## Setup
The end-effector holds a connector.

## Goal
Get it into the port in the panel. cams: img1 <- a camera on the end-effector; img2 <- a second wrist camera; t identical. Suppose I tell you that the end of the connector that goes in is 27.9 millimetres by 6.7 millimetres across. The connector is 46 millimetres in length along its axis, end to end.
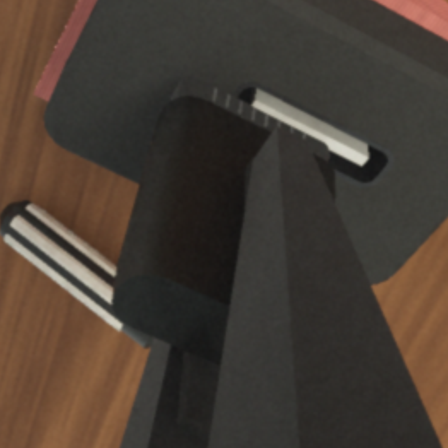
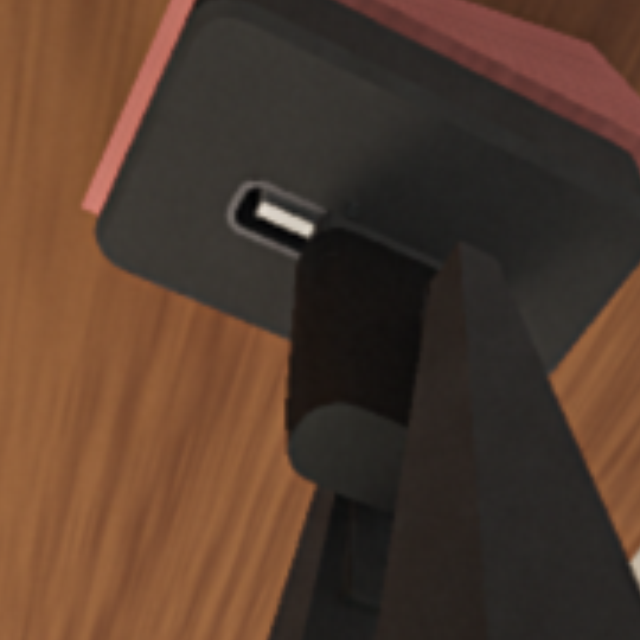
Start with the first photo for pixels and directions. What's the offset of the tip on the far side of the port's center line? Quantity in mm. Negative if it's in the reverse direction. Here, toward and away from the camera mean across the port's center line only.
-3.1
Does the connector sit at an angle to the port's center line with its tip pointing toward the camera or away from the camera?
toward
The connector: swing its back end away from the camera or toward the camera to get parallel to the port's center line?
toward
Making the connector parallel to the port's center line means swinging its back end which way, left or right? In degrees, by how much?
right, 2 degrees
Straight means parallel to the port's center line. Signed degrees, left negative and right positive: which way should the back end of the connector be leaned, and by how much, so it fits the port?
+2°
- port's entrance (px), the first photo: (309, 136)
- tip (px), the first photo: (251, 122)
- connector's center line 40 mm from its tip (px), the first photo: (225, 301)
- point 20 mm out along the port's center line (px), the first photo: (310, 209)
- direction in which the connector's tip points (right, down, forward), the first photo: [0.14, -0.63, 0.76]
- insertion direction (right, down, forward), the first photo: [0.10, -0.58, 0.81]
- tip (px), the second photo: (401, 266)
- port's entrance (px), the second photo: (331, 243)
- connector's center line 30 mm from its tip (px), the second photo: (412, 391)
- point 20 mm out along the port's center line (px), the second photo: (324, 327)
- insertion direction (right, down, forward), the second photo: [0.03, -0.56, 0.83]
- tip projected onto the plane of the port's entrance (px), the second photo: (400, 261)
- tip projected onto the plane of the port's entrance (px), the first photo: (251, 118)
